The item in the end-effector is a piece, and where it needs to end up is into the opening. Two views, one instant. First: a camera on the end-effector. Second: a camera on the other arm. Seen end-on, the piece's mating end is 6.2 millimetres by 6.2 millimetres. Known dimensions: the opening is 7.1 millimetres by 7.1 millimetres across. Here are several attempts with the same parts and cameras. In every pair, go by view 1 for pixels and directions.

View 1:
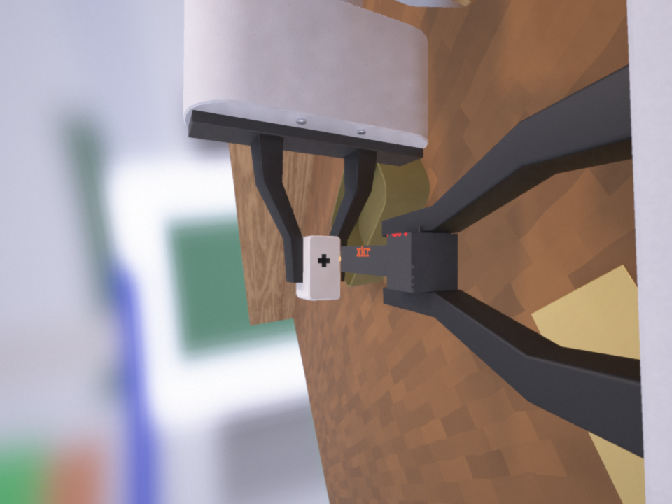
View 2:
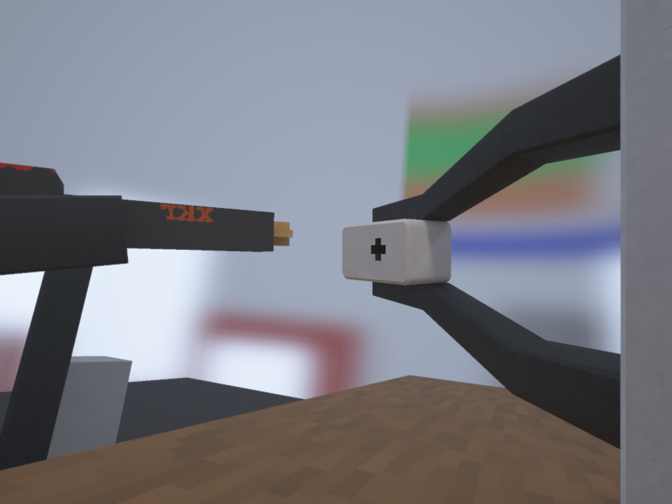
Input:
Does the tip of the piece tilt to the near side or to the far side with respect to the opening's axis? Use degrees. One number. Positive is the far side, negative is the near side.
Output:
2
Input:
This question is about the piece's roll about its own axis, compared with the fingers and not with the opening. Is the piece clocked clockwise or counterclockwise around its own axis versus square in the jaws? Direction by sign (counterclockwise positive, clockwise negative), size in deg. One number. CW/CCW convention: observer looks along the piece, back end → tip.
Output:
0
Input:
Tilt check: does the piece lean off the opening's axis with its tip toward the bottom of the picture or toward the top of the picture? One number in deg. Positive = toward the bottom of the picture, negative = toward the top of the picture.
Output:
-2

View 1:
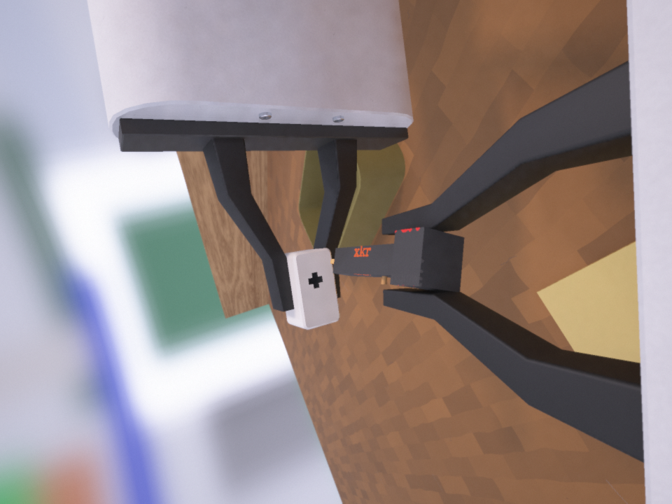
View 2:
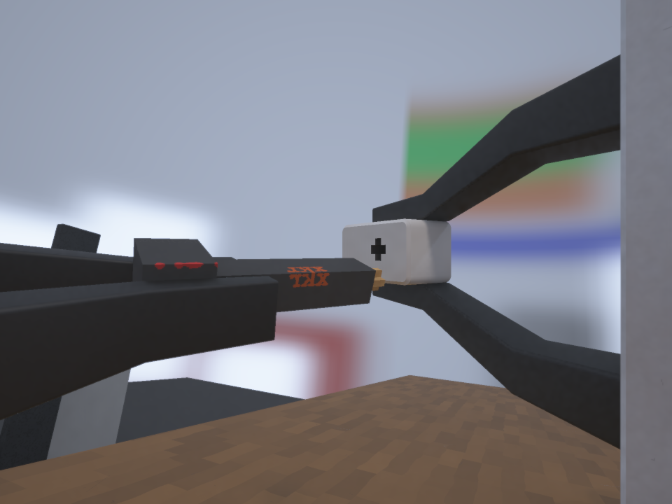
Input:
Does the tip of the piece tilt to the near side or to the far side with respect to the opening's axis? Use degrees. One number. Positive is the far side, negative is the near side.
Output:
0
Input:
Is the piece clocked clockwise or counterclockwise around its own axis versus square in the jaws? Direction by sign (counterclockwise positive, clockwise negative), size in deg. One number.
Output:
-9
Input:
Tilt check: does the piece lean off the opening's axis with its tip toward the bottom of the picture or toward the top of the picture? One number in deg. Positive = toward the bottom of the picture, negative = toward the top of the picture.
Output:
0

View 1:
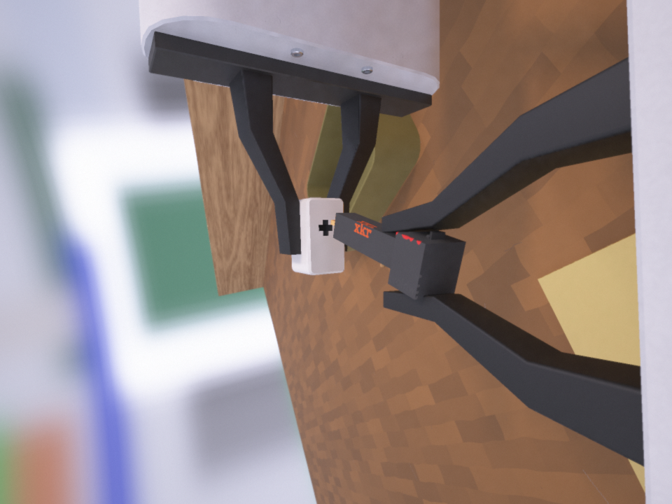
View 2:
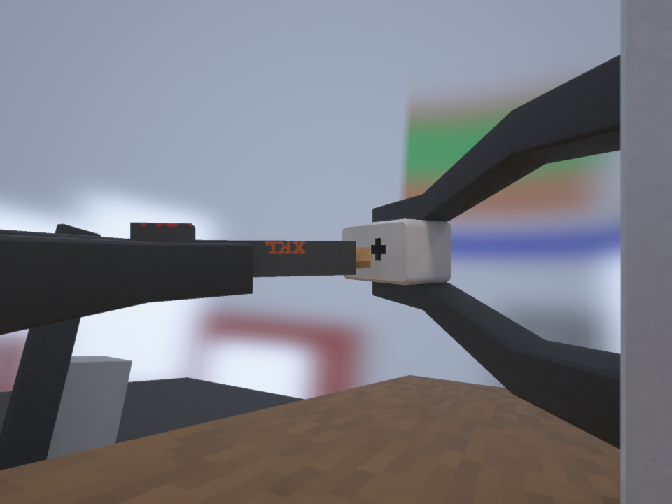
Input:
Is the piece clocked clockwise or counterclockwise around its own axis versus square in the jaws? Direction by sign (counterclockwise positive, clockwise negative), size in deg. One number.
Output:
3
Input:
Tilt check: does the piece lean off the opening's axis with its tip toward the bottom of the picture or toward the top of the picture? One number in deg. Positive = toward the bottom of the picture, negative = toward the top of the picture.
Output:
-16

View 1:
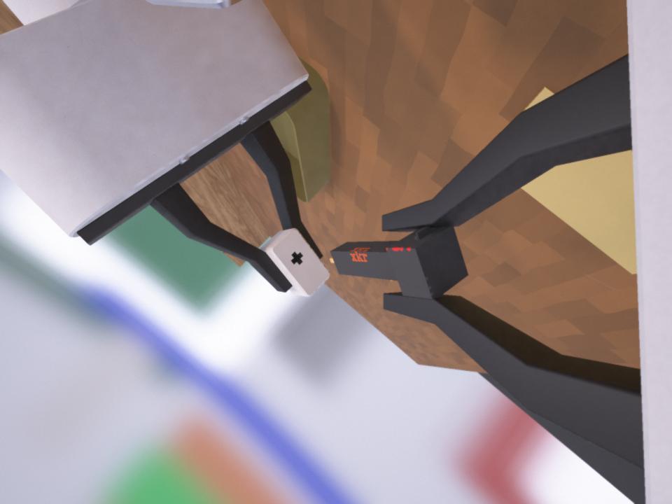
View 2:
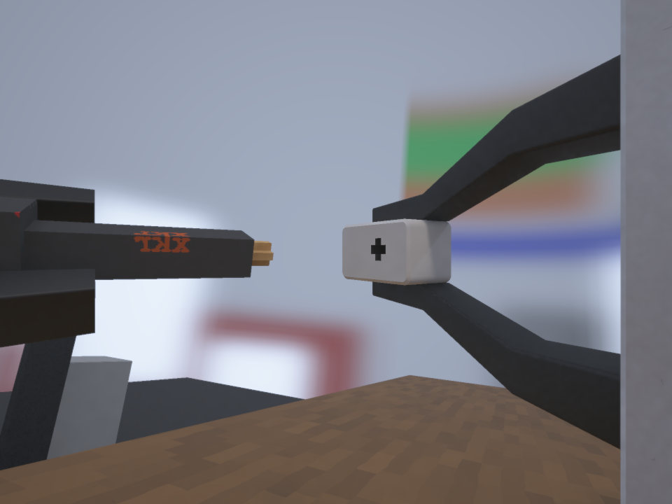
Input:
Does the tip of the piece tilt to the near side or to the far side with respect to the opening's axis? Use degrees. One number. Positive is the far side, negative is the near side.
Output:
-1
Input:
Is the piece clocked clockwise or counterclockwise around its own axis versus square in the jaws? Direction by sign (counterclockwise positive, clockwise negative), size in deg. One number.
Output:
25
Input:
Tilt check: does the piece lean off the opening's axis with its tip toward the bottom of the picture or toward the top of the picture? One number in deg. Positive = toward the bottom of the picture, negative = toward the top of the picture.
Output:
-2
